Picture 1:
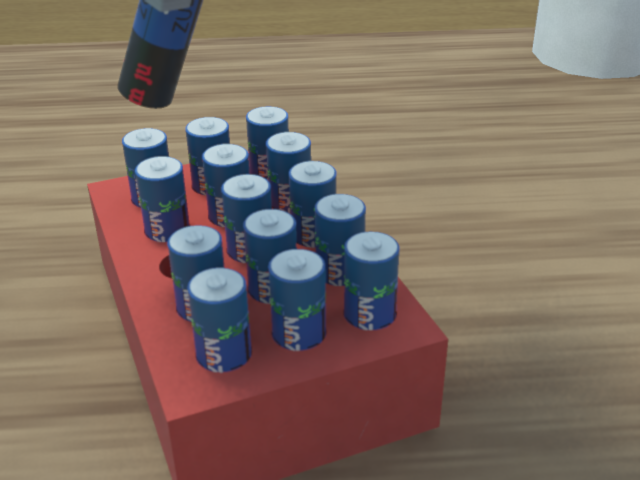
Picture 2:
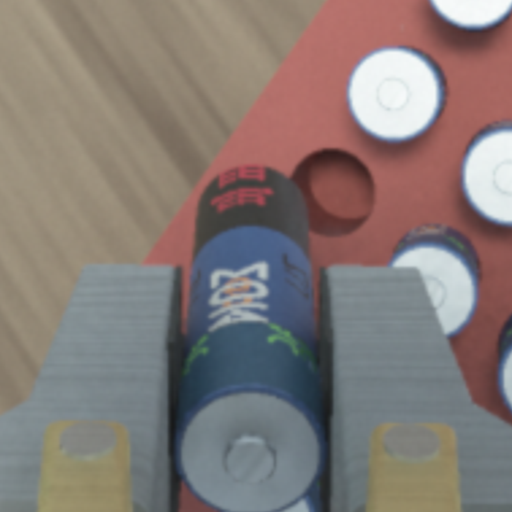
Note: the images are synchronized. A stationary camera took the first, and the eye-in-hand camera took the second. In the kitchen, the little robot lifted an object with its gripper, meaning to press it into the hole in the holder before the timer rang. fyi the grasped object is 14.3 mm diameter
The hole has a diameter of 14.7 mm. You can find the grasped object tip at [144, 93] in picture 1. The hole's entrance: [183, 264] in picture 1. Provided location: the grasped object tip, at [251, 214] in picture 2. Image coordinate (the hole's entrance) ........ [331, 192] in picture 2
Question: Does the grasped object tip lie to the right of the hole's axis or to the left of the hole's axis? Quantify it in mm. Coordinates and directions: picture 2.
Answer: left, 4 mm
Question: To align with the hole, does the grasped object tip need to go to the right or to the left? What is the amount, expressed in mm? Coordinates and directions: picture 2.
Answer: right, 4 mm
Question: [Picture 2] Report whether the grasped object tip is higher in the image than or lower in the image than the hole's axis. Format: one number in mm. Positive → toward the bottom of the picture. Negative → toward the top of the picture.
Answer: -2
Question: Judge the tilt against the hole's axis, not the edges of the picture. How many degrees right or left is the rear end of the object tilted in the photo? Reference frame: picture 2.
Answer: 9° right.
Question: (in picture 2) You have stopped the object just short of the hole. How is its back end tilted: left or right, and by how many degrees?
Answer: Right, 9°
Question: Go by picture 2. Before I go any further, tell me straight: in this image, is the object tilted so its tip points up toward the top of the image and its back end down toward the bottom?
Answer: Yes
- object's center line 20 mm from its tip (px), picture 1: [164, 25]
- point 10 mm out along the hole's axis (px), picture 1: [180, 236]
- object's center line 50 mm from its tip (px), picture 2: [250, 454]
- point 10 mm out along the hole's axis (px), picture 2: [324, 198]
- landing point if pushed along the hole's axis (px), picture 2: [309, 177]
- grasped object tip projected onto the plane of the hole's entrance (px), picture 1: [169, 268]
